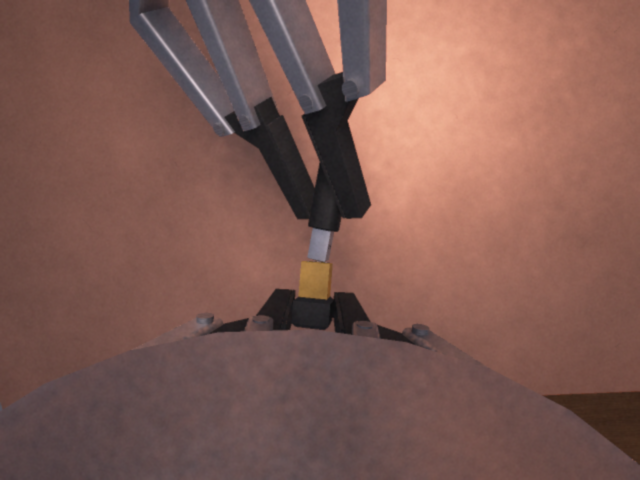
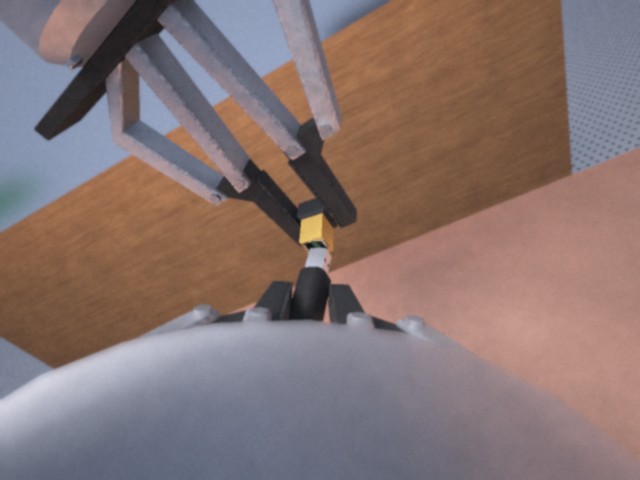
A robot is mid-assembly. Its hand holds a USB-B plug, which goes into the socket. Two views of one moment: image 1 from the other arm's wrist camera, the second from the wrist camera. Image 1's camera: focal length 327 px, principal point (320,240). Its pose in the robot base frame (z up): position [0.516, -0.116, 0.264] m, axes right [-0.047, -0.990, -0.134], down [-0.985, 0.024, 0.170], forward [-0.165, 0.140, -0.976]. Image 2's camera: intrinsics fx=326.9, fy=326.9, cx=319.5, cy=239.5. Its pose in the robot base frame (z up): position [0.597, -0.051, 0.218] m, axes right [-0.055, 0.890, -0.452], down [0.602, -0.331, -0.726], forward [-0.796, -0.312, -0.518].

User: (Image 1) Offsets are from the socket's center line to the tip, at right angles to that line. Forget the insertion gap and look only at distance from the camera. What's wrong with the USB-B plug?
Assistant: Too far from the camera.
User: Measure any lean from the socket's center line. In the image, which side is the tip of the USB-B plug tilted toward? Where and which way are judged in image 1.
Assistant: Left
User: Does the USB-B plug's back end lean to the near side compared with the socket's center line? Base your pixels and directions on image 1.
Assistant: Yes
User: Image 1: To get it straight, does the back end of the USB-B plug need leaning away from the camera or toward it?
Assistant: Away from the camera
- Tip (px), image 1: (317,259)
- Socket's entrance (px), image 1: (317,261)
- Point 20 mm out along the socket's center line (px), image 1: (321,209)
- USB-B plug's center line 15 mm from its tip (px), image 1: (324,221)
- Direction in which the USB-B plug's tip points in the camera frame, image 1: [-0.18, 0.98, 0.07]
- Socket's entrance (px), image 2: (316,247)
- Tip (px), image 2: (321,253)
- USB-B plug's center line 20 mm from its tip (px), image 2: (311,292)
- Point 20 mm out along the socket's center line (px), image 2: (314,287)
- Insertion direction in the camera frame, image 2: [0.03, -0.78, 0.62]
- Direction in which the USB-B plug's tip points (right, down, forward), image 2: [0.19, -0.74, 0.64]
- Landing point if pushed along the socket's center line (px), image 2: (321,251)
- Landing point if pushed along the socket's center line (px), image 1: (317,261)
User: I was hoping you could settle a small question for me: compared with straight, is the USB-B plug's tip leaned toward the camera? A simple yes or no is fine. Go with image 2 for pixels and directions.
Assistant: No
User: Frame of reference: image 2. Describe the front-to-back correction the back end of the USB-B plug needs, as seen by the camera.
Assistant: Leaning away from the camera
